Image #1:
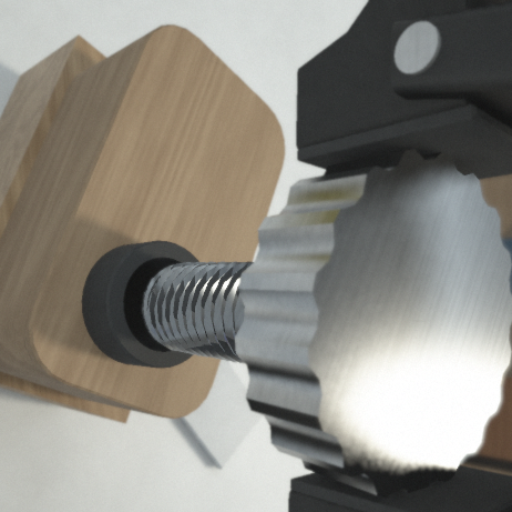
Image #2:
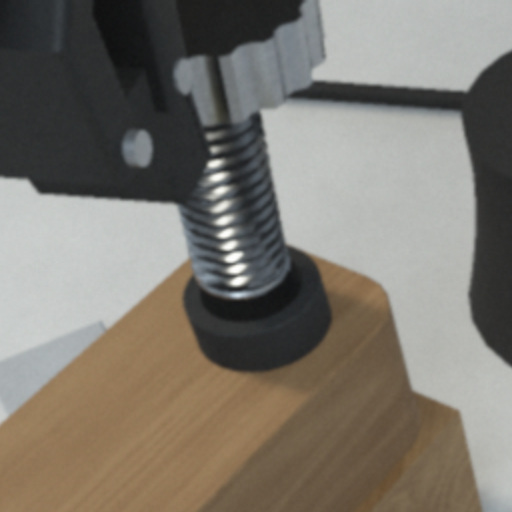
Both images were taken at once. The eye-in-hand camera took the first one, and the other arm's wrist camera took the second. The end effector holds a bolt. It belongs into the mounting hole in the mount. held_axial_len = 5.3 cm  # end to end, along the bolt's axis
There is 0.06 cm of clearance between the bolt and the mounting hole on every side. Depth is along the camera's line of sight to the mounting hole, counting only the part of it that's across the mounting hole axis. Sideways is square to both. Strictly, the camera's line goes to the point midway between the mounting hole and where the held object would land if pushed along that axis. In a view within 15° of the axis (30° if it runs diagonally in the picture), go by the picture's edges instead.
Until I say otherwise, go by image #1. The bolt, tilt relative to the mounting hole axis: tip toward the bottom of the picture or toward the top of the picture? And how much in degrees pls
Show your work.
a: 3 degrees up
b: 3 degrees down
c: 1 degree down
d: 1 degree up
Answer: Tip at (179, 306)
50 mm back along its center line: (410, 325)
If it were straight, that would be at (428, 306)
The difference has a component of 19.0 px toward the bottom of the picture
At about 8.54 px/mm, that's 19.0 / 8.54 = 2.2 mm
Its tail end leans asin(2.2 / 50) = 3° that way, so its tip points toward the top of the picture
Answer: a
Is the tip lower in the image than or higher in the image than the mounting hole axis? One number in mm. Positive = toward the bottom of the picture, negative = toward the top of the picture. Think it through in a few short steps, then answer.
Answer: Tip at (179, 306), mounting hole at (165, 304)
Gap along the axis ≈ 3.3 mm
Pushed straight in, it lands at (169, 306)
Its miss has a component of 2.3 px toward the bottom of the picture
Scale that way ≈ 5.47 px/mm
Offset = 2.3 / 5.47 = 0.4 mm
Answer: 0.4
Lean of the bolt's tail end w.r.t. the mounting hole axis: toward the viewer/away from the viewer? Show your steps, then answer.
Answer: If it were straight, the bolt would be seen about 36° from end-on
It's seen about 32° from end-on
Its tail end leans 36 - 32 = 4° toward the viewer, so its tip points away from the viewer
Answer: Toward
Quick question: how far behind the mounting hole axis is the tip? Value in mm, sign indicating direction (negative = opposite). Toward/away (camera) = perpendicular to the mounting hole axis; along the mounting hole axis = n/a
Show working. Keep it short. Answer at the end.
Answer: Image #1: tip at (179, 306), mounting hole at (165, 304)
Image #2: tip at (242, 270), mounting hole at (251, 286)
Let g be the gap along the axis, d the offset away from image #1's camera, and s the offset downward in image #1
s ≈ 0.4 mm
In image #1 it looks 2.5 mm out along the axis: 0.57 g + 0.82 d = 2.5
In image #2 it looks -0.5 mm across the axis (right is positive): -0.88 d + 0.48 s = -0.5
Solving: g = 3.3 mm, d = 0.8 mm
Answer: 0.8
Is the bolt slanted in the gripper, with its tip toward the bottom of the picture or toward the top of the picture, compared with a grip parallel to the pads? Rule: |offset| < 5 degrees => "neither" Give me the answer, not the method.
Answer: neither
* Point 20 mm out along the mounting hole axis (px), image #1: (238, 304)
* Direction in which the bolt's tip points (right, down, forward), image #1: [-0.66, -0.08, 0.74]
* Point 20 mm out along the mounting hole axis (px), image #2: (219, 195)
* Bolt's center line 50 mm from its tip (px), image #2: (183, 5)
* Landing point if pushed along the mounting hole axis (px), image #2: (247, 284)
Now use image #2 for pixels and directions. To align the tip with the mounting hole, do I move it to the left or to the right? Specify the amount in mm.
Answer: Right, 0.5 mm
